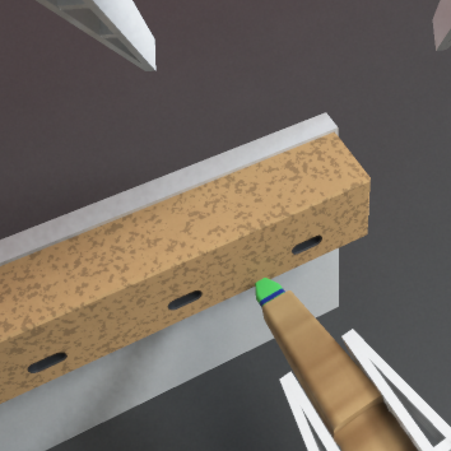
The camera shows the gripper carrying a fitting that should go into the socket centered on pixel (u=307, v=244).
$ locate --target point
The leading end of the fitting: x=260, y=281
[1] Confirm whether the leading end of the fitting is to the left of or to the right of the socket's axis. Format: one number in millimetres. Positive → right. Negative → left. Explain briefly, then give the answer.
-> Tip at x=260, y=281, socket at x=307, y=244
Gap along the axis ≈ 1.4 mm
Pushed straight in, it lands at x=257, y=276
Its miss has a component of 58.5 px left
Scale that way ≈ 4.66 px/mm
Offset = 58.5 / 4.66 = 12.6 mm
So: -12.6

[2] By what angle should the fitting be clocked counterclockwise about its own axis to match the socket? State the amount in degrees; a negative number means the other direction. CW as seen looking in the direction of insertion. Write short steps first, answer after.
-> Across its tip, its midline runs from x=255, y=284 to x=265, y=278
Matched to the socket, that would run from x=255, y=284 to x=265, y=278
So it's rolled about 0°
So: 0

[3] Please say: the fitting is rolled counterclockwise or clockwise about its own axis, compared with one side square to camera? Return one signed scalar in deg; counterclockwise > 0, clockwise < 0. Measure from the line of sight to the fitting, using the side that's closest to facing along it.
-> -13

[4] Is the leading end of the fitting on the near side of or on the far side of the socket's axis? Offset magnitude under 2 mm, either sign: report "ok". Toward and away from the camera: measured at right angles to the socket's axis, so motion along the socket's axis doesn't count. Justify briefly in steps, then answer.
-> Tip at x=260, y=281, socket at x=307, y=244
Gap along the axis ≈ 1.4 mm
Pushed straight in, it lands at x=257, y=276
Its miss has a component of 1.5 px to the far side
Scale that way ≈ 2.4 px/mm
Offset = 1.5 / 2.4 = 0.6 mm
So: ok

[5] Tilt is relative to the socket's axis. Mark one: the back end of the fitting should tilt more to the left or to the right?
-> left

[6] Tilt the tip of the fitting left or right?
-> Right

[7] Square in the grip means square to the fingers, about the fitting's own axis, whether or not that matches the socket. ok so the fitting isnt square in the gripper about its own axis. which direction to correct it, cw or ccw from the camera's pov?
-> ccw

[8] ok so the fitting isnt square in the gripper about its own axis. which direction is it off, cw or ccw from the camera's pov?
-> cw

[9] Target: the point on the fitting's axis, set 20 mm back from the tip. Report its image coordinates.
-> x=311, y=353

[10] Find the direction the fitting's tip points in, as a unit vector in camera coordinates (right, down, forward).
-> [-0.54, -0.60, 0.59]

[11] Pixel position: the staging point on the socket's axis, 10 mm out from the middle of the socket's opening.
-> x=329, y=280
